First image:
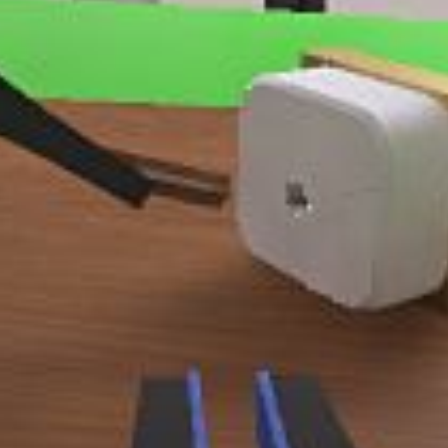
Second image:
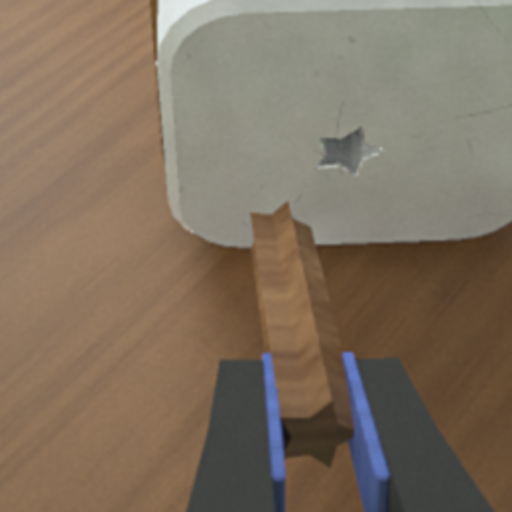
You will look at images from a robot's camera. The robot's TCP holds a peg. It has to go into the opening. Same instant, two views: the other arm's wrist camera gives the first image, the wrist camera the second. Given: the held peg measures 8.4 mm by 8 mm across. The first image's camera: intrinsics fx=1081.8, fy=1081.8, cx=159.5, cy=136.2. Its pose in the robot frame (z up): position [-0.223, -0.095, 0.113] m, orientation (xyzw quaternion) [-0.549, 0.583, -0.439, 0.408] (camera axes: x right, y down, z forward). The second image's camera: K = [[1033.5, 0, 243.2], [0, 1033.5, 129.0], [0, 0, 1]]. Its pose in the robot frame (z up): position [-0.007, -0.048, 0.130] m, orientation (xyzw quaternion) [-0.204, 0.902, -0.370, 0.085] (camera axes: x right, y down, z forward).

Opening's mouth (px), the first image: (295, 198)
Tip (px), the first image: (222, 191)
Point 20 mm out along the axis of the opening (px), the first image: (228, 213)
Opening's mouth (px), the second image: (347, 152)
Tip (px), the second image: (277, 228)
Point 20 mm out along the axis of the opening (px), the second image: (365, 266)
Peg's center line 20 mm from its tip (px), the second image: (294, 318)
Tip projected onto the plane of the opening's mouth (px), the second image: (270, 149)
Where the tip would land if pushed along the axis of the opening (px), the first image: (269, 181)

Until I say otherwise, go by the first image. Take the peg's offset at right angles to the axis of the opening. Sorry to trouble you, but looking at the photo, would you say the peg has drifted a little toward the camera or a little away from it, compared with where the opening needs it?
away

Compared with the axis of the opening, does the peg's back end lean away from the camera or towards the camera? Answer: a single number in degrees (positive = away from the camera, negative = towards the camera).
-10

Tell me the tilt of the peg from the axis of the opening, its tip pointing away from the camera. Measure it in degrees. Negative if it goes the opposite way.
10

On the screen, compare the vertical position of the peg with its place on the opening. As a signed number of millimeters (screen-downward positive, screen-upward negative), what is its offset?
-5.5 mm

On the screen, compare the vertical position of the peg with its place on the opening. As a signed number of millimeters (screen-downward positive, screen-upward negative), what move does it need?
+5.5 mm

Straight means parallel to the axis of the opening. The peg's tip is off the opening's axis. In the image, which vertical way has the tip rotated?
Down

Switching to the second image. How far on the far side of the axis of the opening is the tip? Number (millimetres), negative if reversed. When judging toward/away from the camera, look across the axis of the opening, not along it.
-2.6
